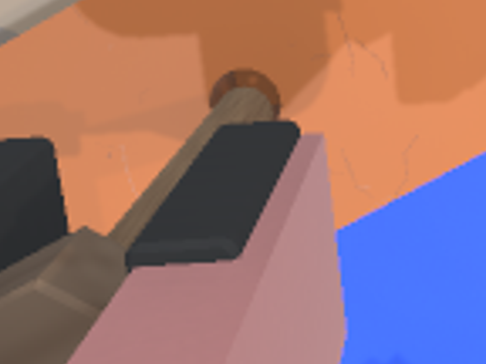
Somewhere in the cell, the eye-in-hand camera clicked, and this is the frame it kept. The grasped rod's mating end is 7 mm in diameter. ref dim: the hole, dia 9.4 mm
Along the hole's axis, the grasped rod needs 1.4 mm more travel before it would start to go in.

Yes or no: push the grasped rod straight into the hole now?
Yes. It's lined up and straight, so guide it straight in.
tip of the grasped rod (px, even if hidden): (246,111)
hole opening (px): (245,103)
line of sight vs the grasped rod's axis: 21 deg
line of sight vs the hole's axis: 21 deg
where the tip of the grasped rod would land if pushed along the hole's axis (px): (248,108)
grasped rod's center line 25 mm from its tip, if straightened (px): (195,180)
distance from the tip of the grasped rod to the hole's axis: 1 mm
